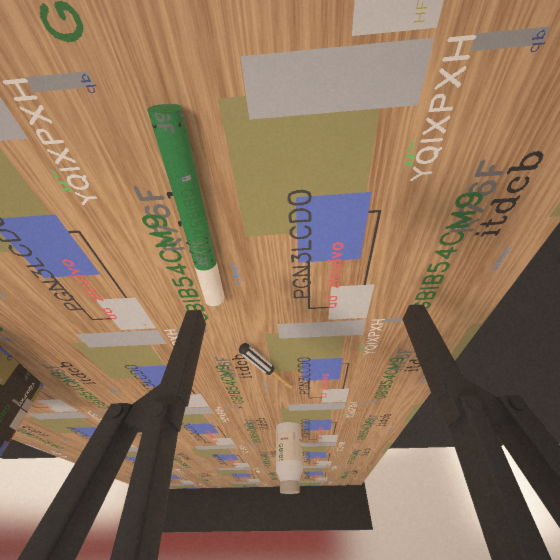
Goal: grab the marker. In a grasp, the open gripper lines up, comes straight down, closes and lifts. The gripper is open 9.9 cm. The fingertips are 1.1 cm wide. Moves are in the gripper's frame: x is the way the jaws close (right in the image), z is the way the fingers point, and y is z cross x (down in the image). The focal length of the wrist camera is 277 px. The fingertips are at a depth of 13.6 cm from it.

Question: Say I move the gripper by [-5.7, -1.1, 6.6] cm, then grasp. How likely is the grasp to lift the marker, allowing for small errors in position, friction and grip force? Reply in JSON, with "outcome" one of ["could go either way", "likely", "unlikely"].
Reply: {"outcome": "could go either way"}

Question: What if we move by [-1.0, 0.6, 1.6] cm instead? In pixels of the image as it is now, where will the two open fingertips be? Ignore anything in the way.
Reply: [193, 301] and [373, 296]

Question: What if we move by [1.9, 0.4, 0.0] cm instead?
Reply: [242, 321] and [441, 316]

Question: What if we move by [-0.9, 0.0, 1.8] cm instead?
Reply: [193, 291] and [377, 286]

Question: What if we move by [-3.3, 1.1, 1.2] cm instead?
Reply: [152, 313] and [331, 308]
